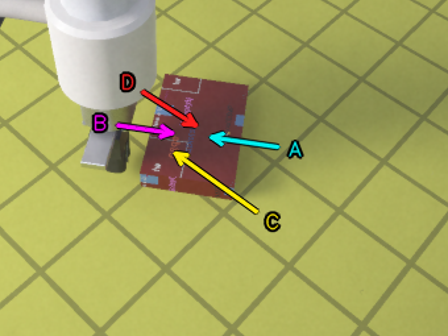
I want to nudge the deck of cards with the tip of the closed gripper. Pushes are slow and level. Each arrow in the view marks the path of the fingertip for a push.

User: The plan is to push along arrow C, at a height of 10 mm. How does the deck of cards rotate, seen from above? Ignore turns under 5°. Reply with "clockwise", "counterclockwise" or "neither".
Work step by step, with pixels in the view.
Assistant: The push goes from (256, 211) to (175, 153).
In the view, it goes mostly left.
The center of mass is at (196, 133).
The push's line passes below the center of mass.
Pushing left, below the center of mass, turns it clockwise.
Answer: clockwise
